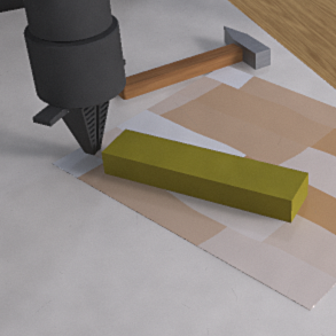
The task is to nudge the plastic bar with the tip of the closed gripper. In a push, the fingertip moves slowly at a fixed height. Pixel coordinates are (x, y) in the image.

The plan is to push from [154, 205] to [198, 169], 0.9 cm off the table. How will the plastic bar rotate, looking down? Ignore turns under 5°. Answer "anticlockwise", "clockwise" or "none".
clockwise
